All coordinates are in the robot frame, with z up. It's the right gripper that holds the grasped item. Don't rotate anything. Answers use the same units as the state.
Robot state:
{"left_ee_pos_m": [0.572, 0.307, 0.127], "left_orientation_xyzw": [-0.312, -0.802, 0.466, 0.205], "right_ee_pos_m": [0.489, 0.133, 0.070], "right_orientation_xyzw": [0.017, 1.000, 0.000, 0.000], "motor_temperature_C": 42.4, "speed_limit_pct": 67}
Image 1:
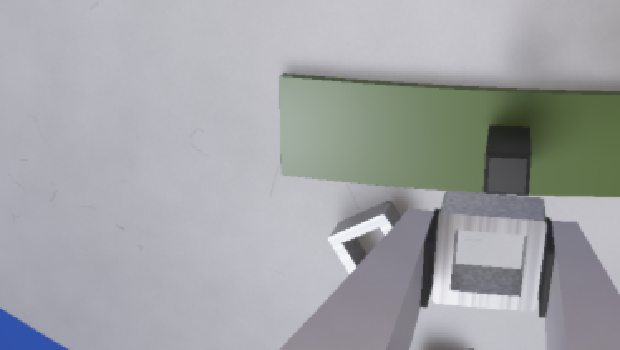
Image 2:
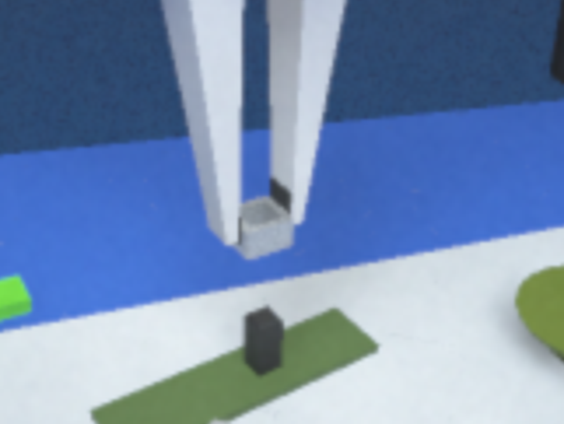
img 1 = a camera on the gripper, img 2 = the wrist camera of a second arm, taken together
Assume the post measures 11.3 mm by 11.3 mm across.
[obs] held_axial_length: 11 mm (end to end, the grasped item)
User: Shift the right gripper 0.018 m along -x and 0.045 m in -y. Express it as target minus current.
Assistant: [-0.018, -0.045, 0.000]
